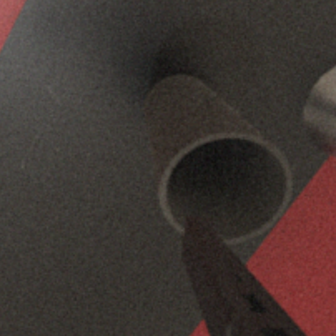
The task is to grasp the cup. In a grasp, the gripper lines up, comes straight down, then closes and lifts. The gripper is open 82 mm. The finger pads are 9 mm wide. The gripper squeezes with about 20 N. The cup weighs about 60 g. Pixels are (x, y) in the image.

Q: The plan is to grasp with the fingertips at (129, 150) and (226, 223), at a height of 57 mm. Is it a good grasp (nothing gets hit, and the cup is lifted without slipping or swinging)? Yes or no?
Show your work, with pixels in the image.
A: Way in: clear.
The fingers overlap it by 40 mm from their tips.
They meet a corner or a slope.
That's too steep for friction to hold.
Answer: No
